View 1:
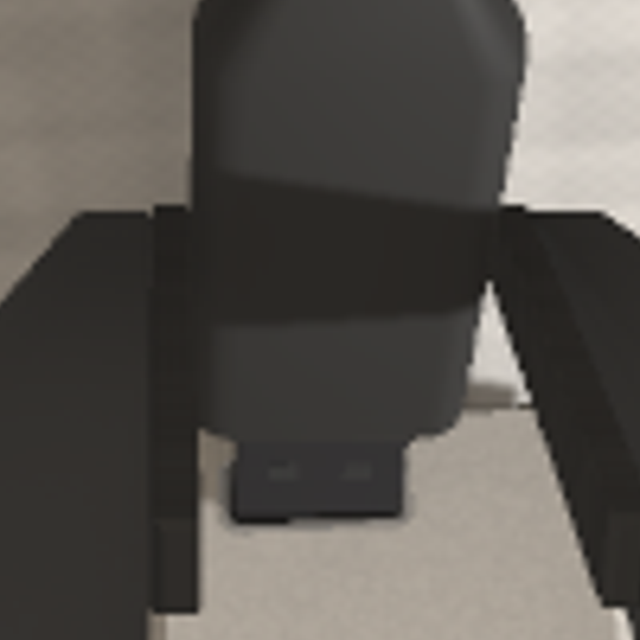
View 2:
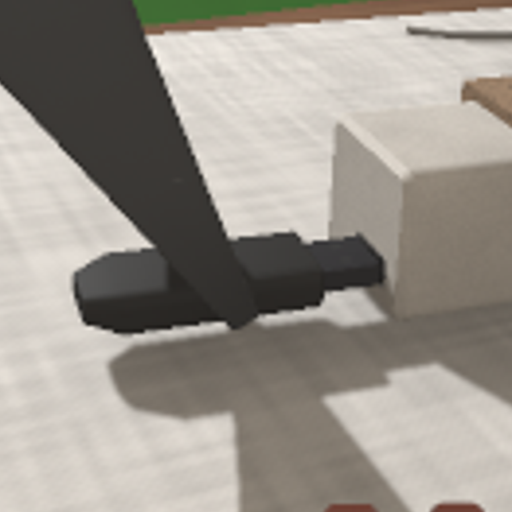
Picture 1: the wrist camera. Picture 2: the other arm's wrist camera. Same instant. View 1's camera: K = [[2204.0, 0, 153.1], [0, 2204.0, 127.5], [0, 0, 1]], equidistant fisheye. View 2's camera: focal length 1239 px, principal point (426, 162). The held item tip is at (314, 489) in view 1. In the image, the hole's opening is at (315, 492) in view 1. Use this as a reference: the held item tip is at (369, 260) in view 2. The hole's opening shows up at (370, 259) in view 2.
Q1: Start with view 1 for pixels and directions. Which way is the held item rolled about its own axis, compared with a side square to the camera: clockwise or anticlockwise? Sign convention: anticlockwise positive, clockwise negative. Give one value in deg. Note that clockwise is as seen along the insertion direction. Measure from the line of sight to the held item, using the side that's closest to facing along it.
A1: 8
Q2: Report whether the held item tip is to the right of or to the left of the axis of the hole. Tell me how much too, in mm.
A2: 0.1 mm left
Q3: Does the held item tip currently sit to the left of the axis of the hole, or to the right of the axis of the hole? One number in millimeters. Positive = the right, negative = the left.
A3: -0.1
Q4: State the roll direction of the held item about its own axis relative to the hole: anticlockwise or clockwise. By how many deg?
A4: 1° clockwise
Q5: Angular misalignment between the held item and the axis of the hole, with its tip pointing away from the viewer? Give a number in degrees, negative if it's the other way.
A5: 0
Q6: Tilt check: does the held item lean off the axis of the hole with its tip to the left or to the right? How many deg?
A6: 2° left
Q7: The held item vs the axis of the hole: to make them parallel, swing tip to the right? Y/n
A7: yes
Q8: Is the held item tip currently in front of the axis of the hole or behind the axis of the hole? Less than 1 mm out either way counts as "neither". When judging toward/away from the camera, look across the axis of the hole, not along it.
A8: neither
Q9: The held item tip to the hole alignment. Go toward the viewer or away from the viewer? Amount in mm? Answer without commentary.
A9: 0.0 mm
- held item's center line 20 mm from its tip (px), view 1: (331, 323)
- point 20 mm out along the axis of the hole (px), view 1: (322, 328)
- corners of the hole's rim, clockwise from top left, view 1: (226, 465), (398, 458), (404, 518), (229, 525)
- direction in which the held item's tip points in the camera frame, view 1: [0.00, 0.67, 0.74]
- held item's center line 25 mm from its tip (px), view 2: (239, 277)
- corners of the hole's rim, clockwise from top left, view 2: (358, 232), (385, 262), (383, 287), (356, 257)
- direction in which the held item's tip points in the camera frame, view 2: [0.91, -0.09, 0.40]
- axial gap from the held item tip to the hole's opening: 0.4 mm
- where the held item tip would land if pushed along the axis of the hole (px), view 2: (370, 259)
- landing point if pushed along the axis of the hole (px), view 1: (314, 492)
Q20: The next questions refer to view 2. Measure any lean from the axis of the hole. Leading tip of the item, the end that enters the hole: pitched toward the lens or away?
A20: Toward the lens
